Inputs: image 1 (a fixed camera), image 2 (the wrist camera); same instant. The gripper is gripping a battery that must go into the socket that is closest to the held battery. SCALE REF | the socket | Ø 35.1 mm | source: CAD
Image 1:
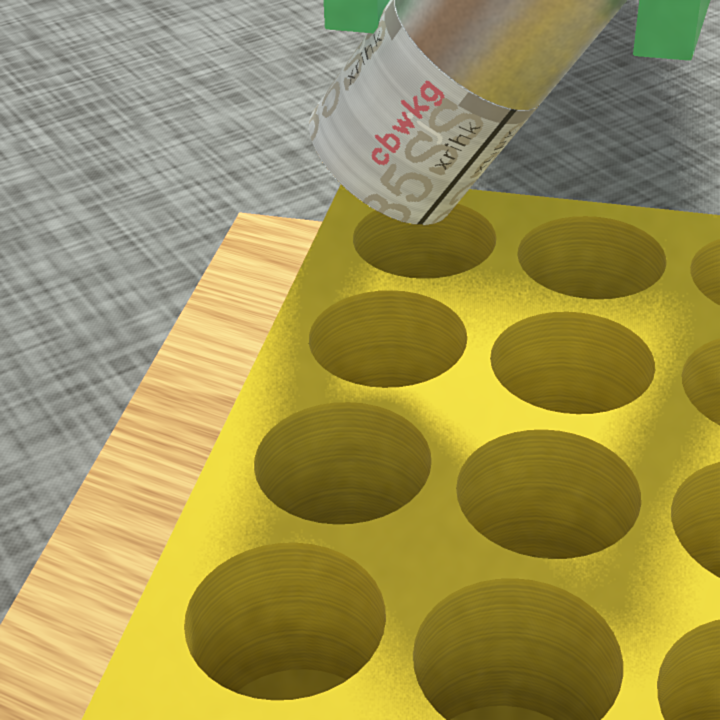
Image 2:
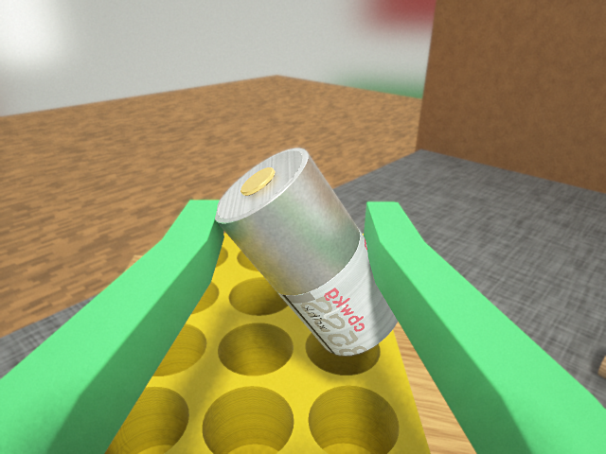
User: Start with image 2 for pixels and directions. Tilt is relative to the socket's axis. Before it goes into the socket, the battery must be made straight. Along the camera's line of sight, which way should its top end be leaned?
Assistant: Away from the camera
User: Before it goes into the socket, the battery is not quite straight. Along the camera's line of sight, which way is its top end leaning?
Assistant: Toward the camera
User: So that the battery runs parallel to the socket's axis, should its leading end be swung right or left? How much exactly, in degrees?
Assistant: left, 32°
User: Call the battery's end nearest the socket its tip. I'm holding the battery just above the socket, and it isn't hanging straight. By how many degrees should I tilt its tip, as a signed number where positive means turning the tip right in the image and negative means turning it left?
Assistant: -32°
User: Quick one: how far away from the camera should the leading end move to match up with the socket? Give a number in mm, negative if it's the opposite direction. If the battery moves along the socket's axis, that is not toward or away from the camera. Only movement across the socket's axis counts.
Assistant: -5.2
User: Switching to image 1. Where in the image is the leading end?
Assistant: [380, 162]
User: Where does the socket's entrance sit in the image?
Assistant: [387, 336]
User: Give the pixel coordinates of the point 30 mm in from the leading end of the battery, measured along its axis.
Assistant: [469, 47]
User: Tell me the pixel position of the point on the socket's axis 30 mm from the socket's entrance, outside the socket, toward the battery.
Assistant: [386, 222]
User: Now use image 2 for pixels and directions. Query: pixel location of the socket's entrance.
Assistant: [353, 420]
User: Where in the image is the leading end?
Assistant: [359, 315]
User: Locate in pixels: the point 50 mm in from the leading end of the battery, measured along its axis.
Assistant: [280, 211]
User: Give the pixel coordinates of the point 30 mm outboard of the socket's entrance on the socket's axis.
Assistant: [359, 363]
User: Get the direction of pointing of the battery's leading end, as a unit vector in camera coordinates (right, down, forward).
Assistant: [0.53, 0.72, 0.45]
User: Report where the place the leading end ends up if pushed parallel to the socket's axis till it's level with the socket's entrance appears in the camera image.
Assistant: [350, 409]
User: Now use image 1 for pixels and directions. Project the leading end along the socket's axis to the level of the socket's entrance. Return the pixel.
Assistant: [384, 351]
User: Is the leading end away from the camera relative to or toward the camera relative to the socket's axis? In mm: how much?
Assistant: toward, 5.4 mm
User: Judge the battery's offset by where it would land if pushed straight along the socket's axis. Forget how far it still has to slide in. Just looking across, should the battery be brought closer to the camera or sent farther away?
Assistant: farther away
